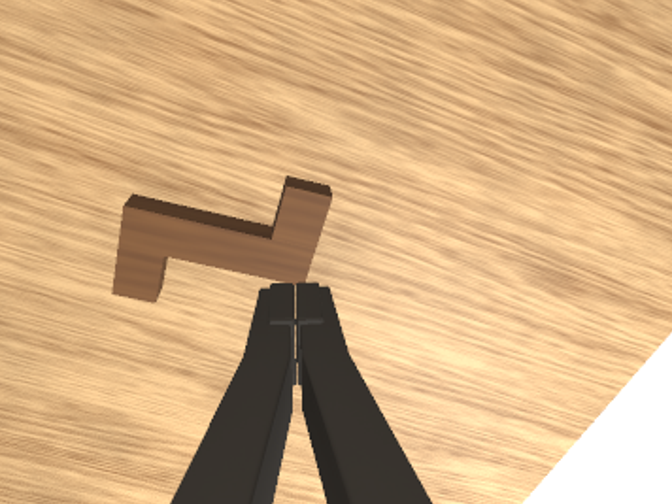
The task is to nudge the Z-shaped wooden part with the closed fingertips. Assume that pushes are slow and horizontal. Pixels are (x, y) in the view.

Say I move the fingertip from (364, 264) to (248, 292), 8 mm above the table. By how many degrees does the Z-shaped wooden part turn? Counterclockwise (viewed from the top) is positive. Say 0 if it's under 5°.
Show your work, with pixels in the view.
In the view, it goes mostly left.
The center of mass is at (219, 240).
The push's line passes below the center of mass.
Pushing left, below the center of mass, turns it clockwise.
Answer: -21
